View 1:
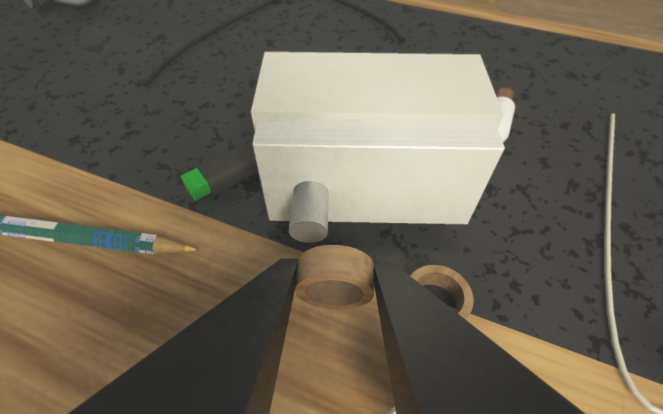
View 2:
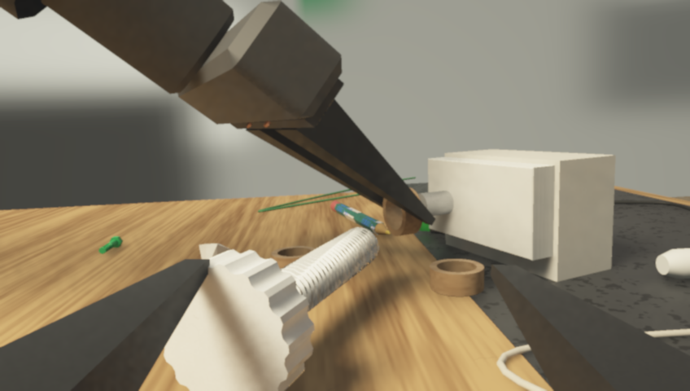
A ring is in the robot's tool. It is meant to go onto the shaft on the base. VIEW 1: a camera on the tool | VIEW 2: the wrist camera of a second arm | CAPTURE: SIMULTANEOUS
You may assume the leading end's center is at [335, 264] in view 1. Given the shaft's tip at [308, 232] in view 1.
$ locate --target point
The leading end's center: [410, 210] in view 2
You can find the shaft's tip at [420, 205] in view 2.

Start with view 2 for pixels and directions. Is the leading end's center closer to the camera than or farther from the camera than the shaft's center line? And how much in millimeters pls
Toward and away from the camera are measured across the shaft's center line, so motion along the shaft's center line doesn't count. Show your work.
View 2: leading end at [410, 210], shaft at [420, 205]
View 1: leading end at [335, 264], shaft at [308, 232]
Let g be the gap along the axis, d the offset away from view 2's camera, and s the offset downward in view 2
s ≈ 2.2 mm
In view 2 it looks 5.8 mm out along the axis: 0.84 g + 0.54 d = 5.8
In view 1 it looks 10.7 mm across the axis (right is positive): -0.96 d + 0.29 s = 10.7
Solving: g = 13.6 mm, d = -10.5 mm
=> 10.5 mm closer
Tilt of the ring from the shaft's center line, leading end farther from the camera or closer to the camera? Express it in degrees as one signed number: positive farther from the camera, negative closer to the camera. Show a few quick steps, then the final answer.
Leading end at [410, 210]
10 mm back along its center line: [395, 212]
If it were straight, that would be at [396, 212]
The difference has a component of 0.3 px farther from the camera
At about 0.88 px/mm, that's 0.3 / 0.88 = 0.3 mm
Its back end leans asin(0.3 / 10) = 2° that way, so its leading end points closer to the camera
=> -2
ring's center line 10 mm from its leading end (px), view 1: [334, 289]
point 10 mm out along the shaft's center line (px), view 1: [306, 254]
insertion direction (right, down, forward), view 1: [0.02, -0.79, 0.61]
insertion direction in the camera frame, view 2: [0.90, -0.10, 0.41]
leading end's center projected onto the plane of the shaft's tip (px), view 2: [430, 207]
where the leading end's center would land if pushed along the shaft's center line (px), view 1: [336, 232]
